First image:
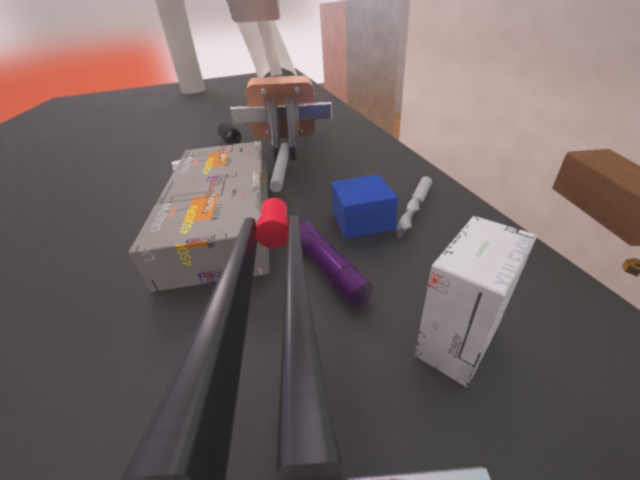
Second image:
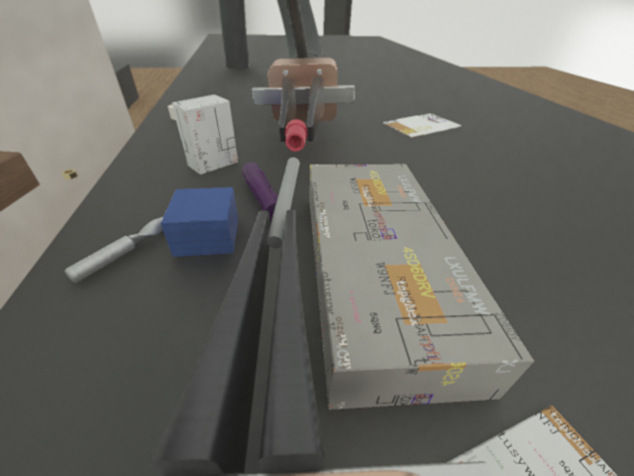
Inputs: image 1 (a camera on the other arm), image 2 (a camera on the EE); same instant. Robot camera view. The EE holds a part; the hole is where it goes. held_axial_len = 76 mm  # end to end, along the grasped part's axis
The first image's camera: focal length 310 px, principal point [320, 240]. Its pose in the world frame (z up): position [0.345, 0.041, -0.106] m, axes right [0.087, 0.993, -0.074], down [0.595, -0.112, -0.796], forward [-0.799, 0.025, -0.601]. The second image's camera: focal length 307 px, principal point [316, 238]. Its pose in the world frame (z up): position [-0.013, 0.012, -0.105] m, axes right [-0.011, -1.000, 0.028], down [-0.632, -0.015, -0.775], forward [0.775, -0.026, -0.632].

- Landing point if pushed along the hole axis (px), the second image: [295, 145]
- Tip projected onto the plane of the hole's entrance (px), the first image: [274, 211]
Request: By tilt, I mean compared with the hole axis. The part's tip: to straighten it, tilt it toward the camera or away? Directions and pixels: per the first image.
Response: Away, by 2°.
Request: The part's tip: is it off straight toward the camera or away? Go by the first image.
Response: Toward, by 2°.
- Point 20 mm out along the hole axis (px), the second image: [293, 154]
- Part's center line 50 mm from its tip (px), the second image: [282, 209]
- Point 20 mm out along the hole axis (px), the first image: [275, 191]
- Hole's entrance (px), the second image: [295, 142]
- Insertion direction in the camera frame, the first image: [0.09, 0.60, -0.80]
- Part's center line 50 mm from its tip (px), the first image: [282, 158]
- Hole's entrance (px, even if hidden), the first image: [274, 208]
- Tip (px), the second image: [293, 162]
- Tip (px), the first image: [275, 186]
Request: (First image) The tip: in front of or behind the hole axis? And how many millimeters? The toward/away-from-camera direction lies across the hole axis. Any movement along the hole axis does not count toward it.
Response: Behind, 2 mm
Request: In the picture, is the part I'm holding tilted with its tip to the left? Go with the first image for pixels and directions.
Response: Yes
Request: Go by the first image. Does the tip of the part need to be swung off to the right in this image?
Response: Yes.
